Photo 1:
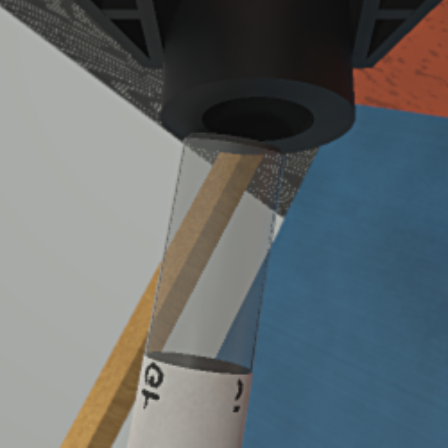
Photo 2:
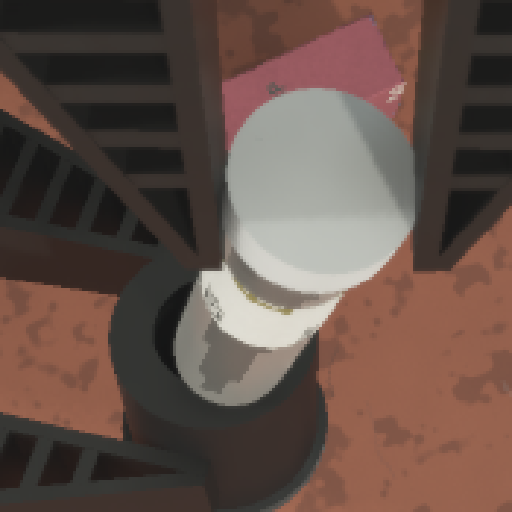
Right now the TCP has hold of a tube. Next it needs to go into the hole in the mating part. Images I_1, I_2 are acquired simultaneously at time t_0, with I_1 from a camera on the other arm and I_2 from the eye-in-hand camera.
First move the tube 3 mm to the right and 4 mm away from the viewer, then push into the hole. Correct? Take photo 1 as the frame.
Not yet. That move goes the wrong way. Tilt the tube's back end 9 degrees to the right and 14 degrees toward the viewer, pivoting on its leading end. Shift the tube 3 mm to the right and 4 mm toward the viewer. Then slide it straight in.
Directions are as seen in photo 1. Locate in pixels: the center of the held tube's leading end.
(235, 142)
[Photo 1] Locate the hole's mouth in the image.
(258, 120)
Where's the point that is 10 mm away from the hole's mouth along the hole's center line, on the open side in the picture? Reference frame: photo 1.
(258, 183)
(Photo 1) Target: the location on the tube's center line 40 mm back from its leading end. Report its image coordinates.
(189, 420)
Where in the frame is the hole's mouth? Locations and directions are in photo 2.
(213, 330)
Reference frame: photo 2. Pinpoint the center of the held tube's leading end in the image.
(230, 350)
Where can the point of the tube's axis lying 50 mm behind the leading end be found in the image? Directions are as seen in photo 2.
(296, 231)
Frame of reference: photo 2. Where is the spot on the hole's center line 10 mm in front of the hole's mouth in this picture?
(209, 295)
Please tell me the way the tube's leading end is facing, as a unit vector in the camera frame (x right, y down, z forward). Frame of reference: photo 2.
[-0.20, 0.39, 0.90]
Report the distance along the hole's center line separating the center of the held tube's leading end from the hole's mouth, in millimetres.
2 mm
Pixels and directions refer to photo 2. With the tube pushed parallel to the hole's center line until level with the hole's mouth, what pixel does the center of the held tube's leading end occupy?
(231, 357)
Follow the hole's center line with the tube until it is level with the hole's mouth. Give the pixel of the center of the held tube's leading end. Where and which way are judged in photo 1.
(235, 129)
